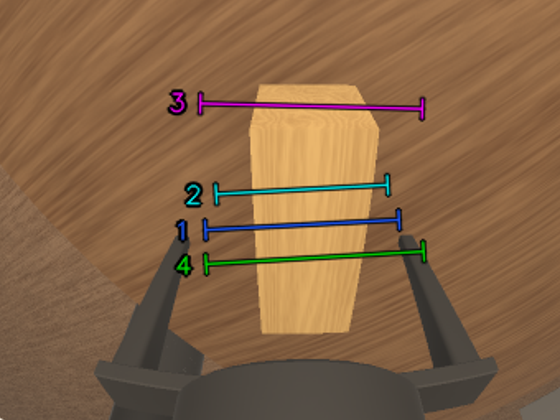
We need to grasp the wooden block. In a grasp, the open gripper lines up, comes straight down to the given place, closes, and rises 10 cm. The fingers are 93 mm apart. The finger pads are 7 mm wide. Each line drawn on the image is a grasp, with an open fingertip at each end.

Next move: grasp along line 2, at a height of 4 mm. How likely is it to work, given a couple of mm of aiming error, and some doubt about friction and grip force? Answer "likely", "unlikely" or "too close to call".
likely
